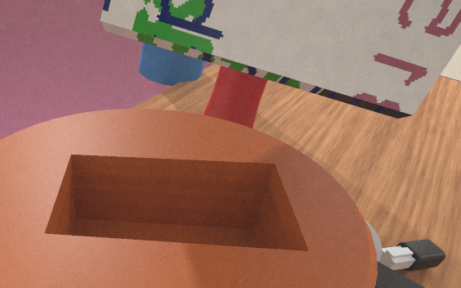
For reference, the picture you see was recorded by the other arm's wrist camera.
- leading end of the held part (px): [233, 64]
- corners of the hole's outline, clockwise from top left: [71, 154], [274, 163], [308, 251], [44, 233]
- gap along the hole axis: 24.1 mm
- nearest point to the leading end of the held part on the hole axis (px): [188, 61]
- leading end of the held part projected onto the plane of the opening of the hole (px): [206, 200]

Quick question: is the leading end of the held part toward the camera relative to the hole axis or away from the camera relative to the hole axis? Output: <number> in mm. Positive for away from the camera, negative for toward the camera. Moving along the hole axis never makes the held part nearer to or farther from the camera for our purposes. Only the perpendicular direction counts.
-0.1

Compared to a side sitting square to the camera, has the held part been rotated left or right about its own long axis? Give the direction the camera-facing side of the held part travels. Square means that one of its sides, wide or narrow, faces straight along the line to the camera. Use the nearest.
right

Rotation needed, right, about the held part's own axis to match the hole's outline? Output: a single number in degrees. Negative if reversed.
-5

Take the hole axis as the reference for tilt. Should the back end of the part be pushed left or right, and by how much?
Left, 13°

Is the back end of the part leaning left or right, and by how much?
Right, 13°

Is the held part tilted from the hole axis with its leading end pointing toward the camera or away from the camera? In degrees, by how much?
toward, 14°

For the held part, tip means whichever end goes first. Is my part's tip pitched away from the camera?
No.
